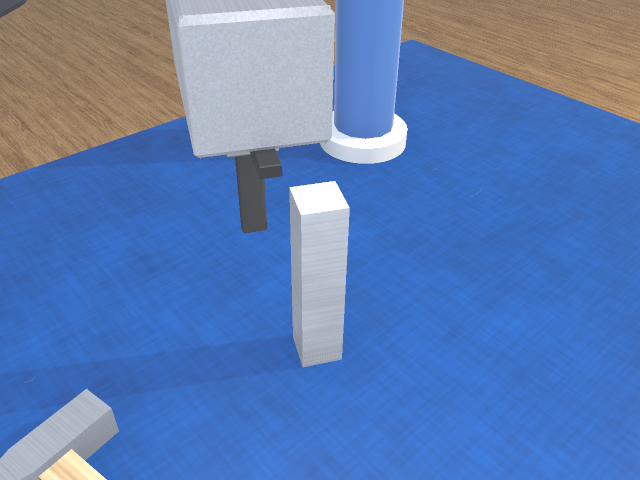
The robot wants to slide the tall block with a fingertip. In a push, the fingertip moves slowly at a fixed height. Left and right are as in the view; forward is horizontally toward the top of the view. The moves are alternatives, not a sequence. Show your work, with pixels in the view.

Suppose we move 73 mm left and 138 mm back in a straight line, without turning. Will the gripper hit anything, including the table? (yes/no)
Path of the gripper's tip: (254, 228) to (25, 454)
Height above the table: 108 mm to 108 mm
Nothing is in the way.
Answer: no

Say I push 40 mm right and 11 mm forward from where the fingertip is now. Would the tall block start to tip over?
Center of mass: (317, 280)
Path: (254, 228) to (327, 217)
The push is 108 mm up, and the edge of the base is 13 mm past the center of mass.
Tipping takes table friction over about 0.1, and most tables have more.
Answer: Yes
